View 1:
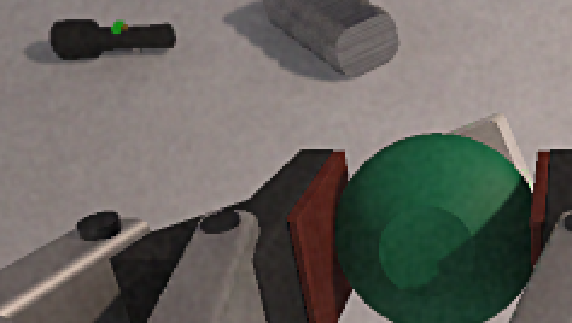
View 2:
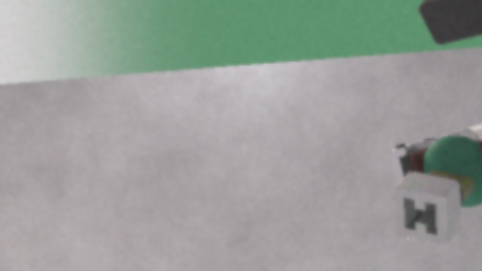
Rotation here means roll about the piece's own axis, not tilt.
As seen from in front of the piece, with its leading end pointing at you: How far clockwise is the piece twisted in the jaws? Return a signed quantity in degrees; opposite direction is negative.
22
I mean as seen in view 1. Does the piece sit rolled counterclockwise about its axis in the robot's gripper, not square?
yes
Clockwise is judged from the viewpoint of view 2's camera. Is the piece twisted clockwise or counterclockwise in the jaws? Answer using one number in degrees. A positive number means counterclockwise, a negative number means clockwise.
-22
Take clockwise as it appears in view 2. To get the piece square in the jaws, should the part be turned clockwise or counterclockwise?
counterclockwise
